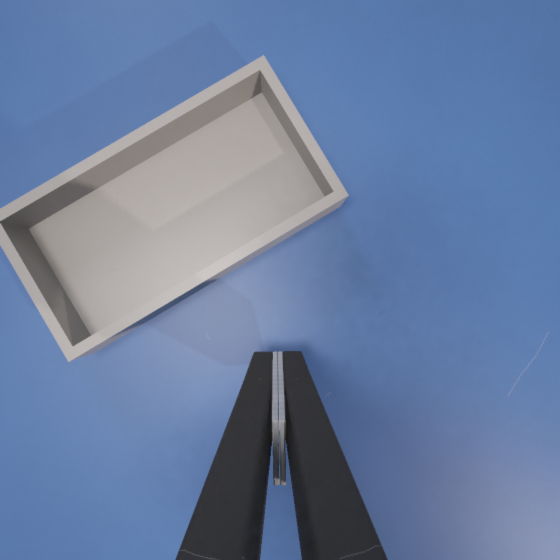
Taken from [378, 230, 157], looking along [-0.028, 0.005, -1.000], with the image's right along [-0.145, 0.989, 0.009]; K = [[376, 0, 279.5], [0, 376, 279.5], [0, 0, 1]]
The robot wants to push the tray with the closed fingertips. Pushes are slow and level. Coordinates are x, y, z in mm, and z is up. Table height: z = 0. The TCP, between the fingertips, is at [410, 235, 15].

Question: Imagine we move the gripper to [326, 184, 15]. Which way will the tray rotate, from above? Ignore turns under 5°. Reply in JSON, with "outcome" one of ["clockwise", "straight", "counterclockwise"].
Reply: {"outcome": "counterclockwise"}

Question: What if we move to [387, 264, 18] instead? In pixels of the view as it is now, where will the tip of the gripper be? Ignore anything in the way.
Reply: [363, 328]

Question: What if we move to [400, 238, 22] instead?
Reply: [288, 354]

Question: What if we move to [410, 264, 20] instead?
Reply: [356, 391]

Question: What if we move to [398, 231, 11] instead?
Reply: [270, 343]
